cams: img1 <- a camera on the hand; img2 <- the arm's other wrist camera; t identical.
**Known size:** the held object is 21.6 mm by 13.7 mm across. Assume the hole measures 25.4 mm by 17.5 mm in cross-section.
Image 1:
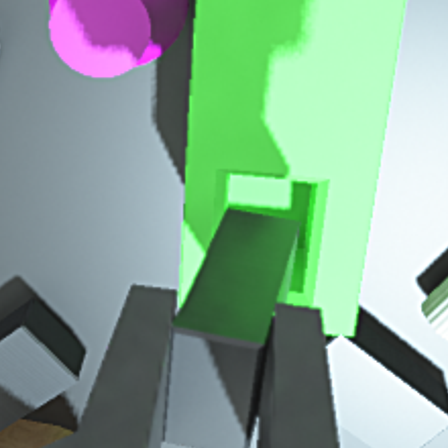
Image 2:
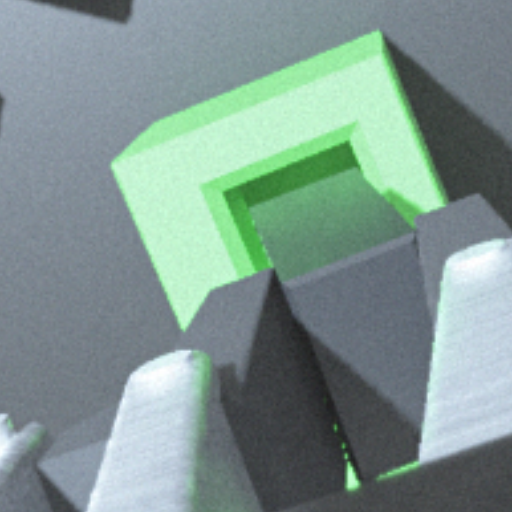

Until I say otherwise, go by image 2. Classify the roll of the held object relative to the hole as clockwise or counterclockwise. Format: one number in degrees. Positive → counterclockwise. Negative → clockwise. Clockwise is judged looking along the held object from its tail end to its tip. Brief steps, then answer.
Across its tip, its midline runs from (284, 287) to (380, 250)
Matched to the hole, that would run from (285, 289) to (379, 249)
So it's rolled about 2° clockwise
Answer: -2
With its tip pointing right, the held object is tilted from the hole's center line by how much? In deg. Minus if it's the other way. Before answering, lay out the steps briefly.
Tip at (332, 269)
30 mm back along its center line: (367, 327)
If it were straight, that would be at (326, 326)
The difference has a component of 40.9 px right
At about 9.7 px/mm, that's 40.9 / 9.7 = 4.2 mm
Its tail end leans asin(4.2 / 30) = 8° that way, so its tip points left
Answer: -8
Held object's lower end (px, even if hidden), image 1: (256, 264)
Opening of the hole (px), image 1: (266, 240)
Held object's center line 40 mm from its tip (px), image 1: (214, 383)
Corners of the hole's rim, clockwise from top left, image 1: (226, 178), (318, 187), (303, 298), (217, 291)
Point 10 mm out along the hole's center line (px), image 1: (264, 267)
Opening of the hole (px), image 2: (323, 260)
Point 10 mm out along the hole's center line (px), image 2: (321, 276)
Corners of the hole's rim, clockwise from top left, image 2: (219, 193), (349, 141), (425, 326), (297, 376)
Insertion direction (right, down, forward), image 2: [0.04, -0.18, 0.98]
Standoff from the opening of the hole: 8.9 mm
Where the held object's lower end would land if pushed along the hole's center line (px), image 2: (333, 255)
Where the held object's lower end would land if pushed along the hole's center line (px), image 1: (258, 240)
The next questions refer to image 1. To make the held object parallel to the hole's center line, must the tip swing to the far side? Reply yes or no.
No
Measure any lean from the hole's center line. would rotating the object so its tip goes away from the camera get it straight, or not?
no
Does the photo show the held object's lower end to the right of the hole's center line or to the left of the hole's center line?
Left
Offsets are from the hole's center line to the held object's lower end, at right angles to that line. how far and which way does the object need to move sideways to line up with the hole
1.5 mm right
